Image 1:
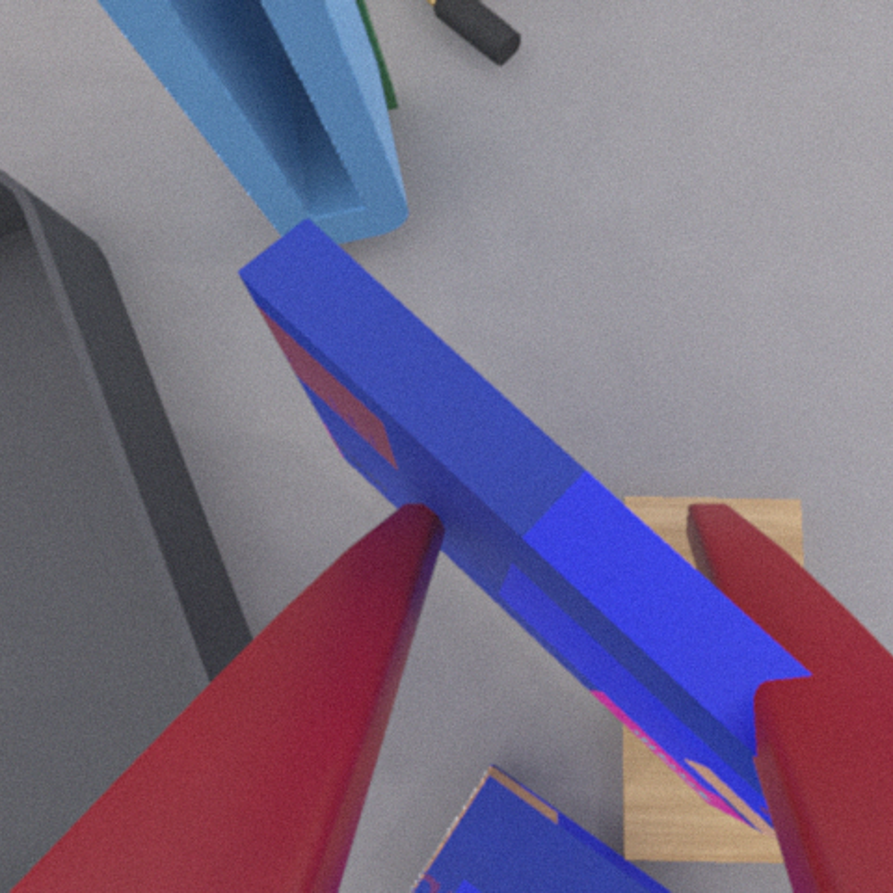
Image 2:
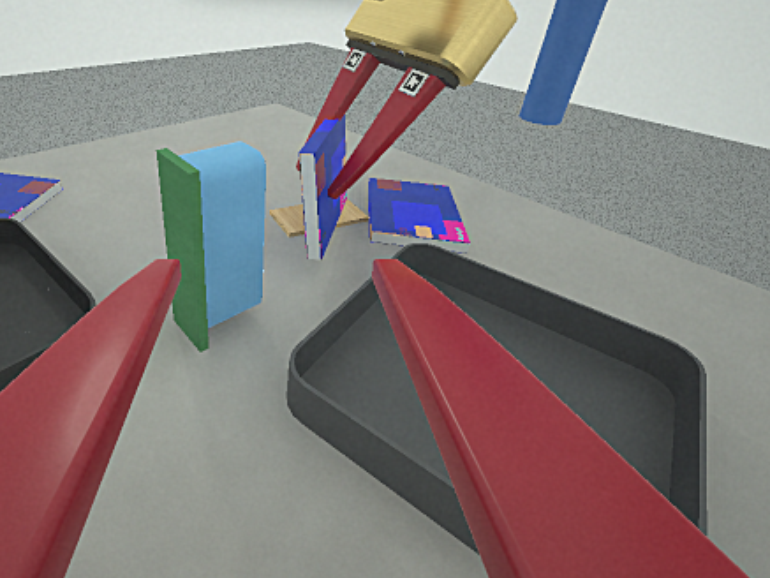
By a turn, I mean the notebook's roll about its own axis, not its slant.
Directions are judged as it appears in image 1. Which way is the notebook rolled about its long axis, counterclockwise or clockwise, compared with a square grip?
Clockwise

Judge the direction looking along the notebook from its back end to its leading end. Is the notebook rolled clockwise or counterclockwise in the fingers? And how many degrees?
10.8° clockwise

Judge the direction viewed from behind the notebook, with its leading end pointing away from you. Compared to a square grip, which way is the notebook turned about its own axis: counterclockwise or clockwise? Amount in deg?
10.8° clockwise
